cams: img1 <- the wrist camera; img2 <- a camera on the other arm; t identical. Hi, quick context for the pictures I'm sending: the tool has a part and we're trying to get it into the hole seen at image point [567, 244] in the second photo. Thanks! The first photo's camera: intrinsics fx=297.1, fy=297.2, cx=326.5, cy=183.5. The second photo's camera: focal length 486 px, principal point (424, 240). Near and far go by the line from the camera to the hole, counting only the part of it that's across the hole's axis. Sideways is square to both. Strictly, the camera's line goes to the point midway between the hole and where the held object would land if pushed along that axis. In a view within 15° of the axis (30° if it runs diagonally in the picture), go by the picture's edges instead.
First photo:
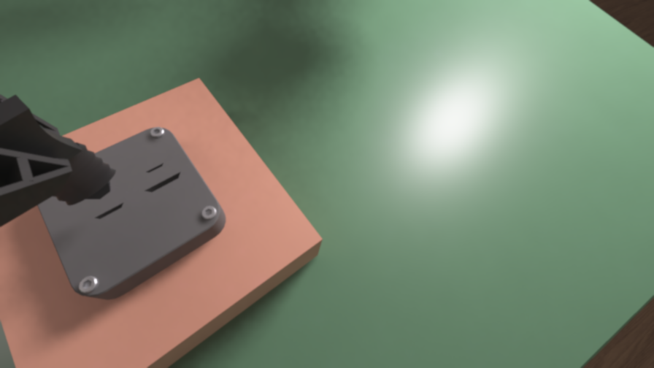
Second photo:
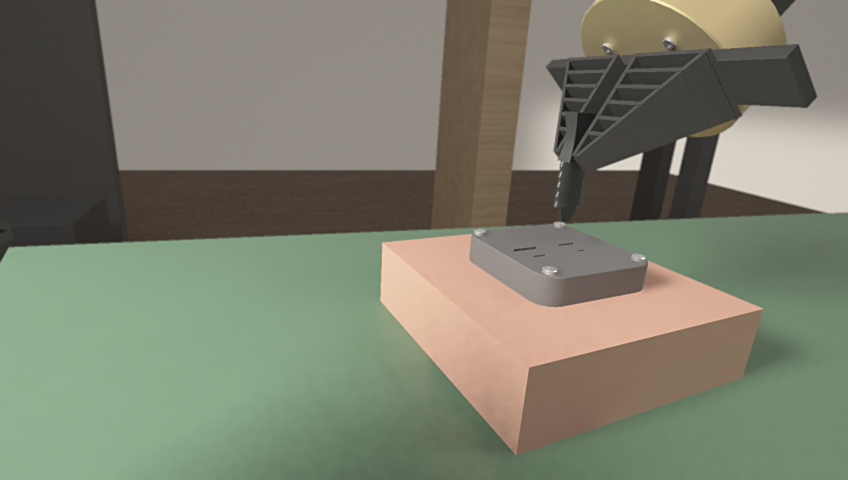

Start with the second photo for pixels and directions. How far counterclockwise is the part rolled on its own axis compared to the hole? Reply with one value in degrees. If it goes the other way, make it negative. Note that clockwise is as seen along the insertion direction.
+12
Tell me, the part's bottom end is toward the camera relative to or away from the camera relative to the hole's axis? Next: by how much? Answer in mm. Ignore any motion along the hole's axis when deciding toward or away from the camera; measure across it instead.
3.1 mm toward
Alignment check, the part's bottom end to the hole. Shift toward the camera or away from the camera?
away
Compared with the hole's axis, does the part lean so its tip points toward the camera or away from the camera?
toward
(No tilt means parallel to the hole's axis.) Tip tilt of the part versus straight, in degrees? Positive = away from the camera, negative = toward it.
-2°
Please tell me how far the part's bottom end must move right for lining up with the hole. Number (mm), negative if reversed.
+2.7
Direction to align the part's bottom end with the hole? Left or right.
right
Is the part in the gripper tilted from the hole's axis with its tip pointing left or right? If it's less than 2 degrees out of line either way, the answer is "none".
none
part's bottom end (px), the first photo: (104, 194)
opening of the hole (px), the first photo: (110, 211)
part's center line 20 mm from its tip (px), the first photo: (67, 170)
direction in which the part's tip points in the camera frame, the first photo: [-0.09, 0.41, 0.91]
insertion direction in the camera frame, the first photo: [-0.09, 0.44, 0.89]
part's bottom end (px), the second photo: (564, 221)
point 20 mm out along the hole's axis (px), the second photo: (574, 200)
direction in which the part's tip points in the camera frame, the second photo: [-0.07, 0.96, 0.28]
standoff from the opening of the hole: 10.9 mm
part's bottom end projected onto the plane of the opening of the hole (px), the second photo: (561, 245)
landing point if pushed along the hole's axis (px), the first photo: (119, 205)
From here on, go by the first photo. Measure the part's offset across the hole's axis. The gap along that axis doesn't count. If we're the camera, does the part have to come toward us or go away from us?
away from us
